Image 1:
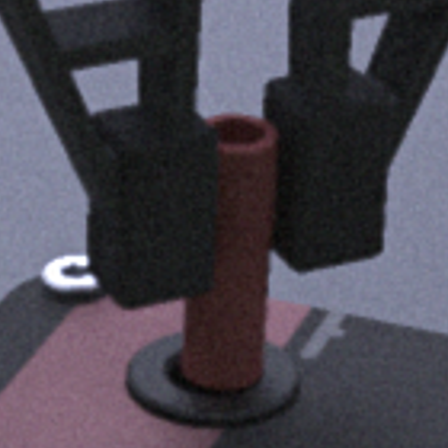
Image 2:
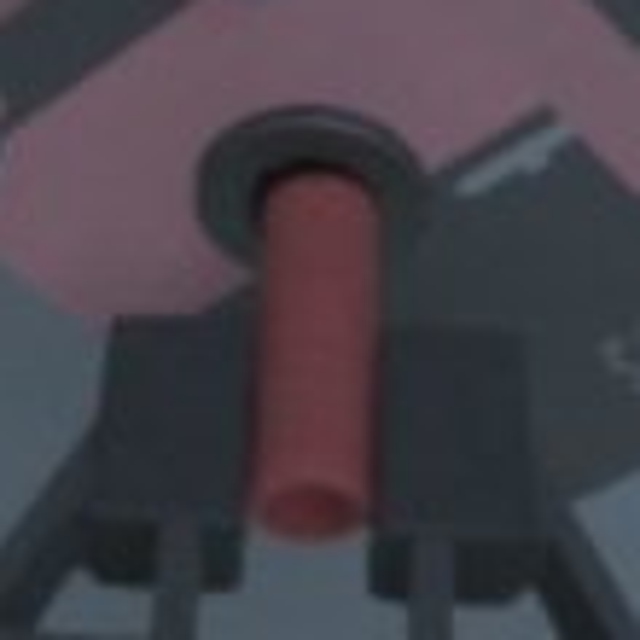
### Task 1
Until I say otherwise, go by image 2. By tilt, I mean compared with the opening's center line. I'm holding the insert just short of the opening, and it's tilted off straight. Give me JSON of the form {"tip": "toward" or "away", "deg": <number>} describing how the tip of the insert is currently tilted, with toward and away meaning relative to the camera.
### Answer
{"tip": "toward", "deg": 2}
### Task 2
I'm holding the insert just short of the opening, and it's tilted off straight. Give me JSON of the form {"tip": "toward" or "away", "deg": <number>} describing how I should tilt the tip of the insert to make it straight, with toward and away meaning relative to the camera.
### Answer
{"tip": "away", "deg": 2}
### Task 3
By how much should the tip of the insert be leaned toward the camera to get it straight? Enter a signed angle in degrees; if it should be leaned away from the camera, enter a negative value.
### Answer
-2°
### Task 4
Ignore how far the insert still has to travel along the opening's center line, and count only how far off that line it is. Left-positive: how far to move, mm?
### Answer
1 mm
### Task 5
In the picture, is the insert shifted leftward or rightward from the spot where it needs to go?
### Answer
It's shifted rightward.
